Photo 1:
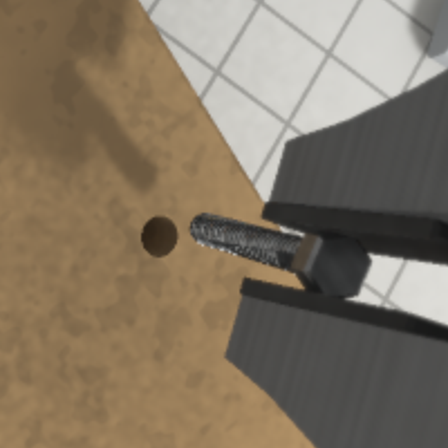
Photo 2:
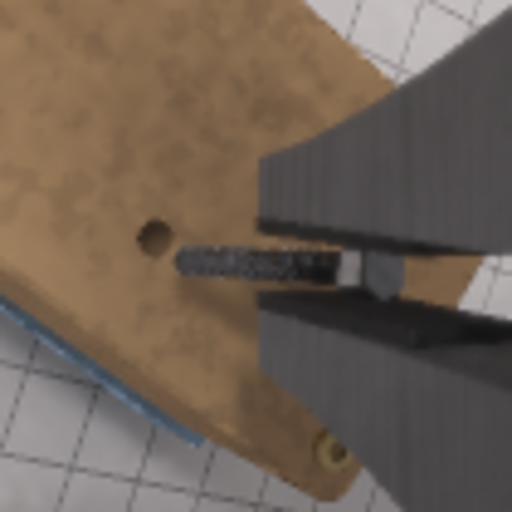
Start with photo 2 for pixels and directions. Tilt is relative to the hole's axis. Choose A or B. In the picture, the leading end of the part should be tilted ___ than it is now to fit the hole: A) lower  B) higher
B

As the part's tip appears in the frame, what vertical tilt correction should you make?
Tip tilted up

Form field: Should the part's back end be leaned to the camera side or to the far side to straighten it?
The back end should be leaned 8° to the camera side.

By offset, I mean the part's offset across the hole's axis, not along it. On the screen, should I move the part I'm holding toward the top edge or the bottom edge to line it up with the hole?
top

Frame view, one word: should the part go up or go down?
up
